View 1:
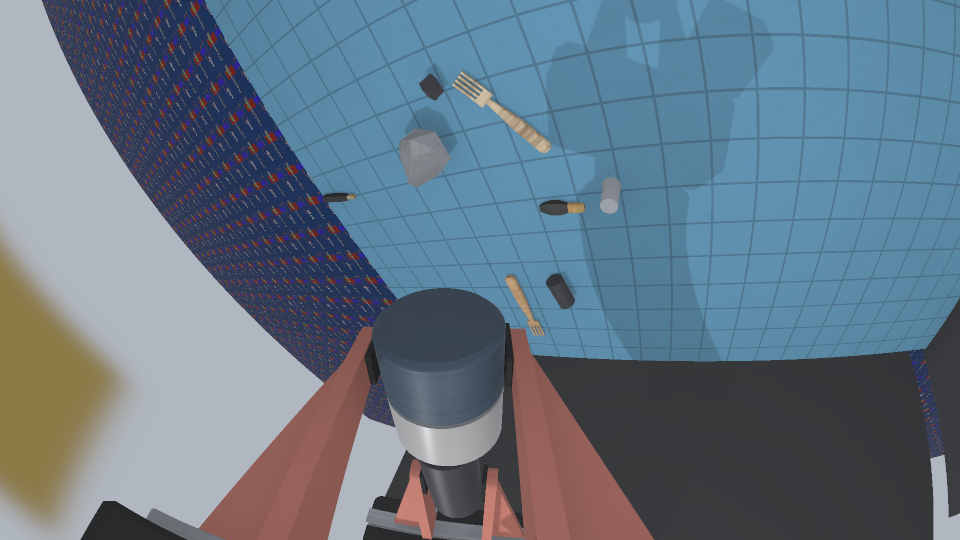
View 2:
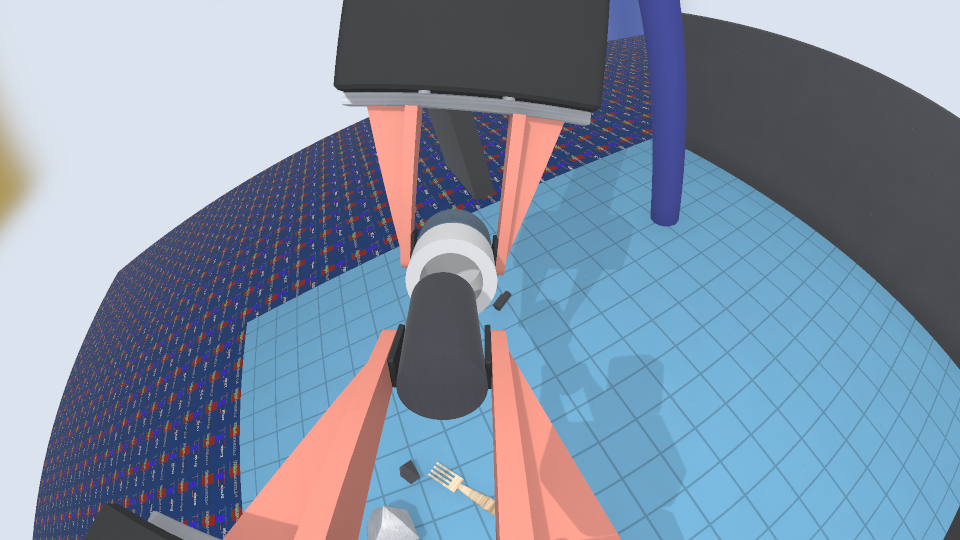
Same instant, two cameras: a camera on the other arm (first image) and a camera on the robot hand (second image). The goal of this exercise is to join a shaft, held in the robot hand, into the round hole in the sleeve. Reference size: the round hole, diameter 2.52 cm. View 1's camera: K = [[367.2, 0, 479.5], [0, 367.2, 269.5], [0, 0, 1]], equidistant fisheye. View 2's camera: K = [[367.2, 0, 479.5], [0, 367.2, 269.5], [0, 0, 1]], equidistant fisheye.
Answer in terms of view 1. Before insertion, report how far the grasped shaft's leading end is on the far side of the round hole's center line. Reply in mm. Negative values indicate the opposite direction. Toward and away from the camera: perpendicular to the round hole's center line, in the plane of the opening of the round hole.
0.6
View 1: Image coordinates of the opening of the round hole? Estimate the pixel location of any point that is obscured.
[448, 421]
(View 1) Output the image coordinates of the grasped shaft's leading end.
[445, 444]
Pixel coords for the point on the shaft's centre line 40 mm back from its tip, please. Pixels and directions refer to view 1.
[456, 491]
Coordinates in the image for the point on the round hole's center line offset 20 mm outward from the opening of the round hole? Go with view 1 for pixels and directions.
[452, 452]
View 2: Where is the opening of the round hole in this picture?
[451, 282]
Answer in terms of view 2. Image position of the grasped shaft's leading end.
[443, 301]
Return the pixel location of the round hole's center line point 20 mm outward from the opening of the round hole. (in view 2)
[449, 308]
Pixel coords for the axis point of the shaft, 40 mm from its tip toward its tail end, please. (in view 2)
[442, 375]
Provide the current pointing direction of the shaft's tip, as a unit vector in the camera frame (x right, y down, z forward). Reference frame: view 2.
[-0.08, -0.42, 0.91]
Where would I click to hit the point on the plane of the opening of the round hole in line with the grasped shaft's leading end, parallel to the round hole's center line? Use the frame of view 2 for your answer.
[445, 282]
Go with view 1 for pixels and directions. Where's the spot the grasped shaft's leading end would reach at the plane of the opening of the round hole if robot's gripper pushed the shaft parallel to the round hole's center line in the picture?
[442, 421]
